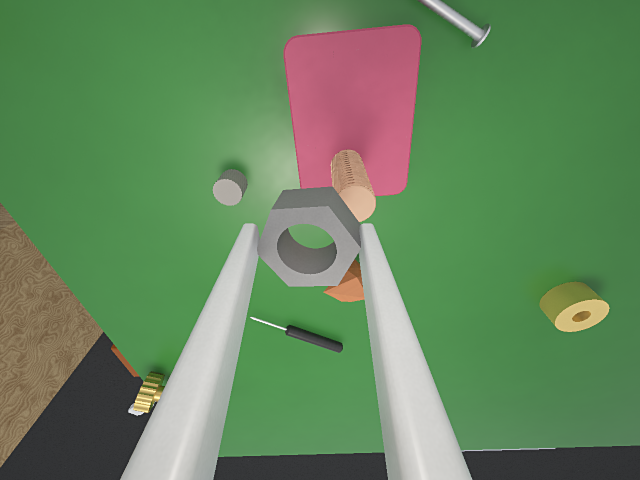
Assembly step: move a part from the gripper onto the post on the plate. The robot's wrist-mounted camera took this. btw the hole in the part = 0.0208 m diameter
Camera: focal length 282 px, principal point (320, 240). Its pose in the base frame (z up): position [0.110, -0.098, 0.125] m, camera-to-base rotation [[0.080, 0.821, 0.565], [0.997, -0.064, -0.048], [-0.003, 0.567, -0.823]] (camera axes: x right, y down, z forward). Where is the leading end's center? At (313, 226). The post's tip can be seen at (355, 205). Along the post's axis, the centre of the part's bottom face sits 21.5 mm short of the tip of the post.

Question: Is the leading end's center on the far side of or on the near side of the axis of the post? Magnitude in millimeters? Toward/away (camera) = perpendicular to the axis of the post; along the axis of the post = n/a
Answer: Near side, 4 mm
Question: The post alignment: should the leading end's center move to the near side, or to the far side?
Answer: Far side
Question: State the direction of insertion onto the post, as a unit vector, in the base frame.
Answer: [0.00, 0.00, -1.00]
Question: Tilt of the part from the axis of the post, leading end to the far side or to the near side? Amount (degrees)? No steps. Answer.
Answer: Far side, 3.4 deg
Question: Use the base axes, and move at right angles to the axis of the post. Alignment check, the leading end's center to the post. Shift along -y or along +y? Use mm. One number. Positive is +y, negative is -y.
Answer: 19
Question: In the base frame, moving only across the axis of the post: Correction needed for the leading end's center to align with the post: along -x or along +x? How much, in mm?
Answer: +x, 3 mm
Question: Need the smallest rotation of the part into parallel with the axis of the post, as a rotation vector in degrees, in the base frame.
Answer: [-6, 3, 0]
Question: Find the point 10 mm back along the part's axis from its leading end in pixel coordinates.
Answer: (309, 239)
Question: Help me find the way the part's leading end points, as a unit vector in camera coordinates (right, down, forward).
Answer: [0.12, -0.52, 0.84]
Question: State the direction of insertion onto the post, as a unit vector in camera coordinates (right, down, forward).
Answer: [0.00, -0.57, 0.82]
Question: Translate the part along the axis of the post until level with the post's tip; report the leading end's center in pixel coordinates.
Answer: (314, 201)
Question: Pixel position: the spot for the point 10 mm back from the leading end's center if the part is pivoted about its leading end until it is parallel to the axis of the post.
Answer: (312, 240)
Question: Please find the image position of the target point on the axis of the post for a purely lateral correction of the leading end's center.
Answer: (360, 230)
